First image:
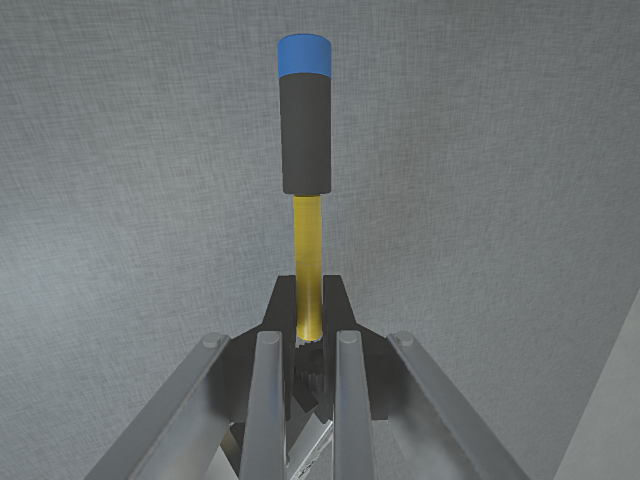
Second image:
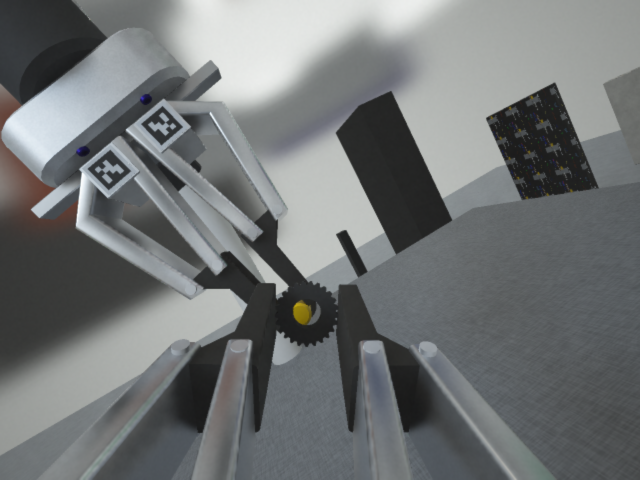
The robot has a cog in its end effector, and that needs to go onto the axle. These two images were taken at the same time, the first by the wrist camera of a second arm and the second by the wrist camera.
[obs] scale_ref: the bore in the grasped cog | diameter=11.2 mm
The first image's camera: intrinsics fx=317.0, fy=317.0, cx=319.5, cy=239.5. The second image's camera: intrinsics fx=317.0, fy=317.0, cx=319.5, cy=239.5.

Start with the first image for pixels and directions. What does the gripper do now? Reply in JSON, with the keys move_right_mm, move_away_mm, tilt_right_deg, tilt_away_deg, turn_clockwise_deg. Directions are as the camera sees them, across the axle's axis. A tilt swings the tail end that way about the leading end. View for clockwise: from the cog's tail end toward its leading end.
{"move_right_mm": -4.0, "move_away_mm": -0.4, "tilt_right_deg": 1, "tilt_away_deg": -1, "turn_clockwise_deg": 0}
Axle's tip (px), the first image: (309, 335)
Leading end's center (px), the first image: (319, 356)
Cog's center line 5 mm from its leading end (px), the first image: (319, 366)
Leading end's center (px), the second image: (306, 311)
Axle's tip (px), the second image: (299, 315)
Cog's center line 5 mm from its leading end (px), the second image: (306, 312)
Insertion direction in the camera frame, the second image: [-0.04, 0.14, 0.99]
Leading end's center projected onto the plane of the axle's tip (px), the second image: (306, 309)
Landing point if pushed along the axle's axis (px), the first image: (319, 334)
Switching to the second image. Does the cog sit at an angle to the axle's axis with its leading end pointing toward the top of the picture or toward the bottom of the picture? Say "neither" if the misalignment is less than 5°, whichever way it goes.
neither
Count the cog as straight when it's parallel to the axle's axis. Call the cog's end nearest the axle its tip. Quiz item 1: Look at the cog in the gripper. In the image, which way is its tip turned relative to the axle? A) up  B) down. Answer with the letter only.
A
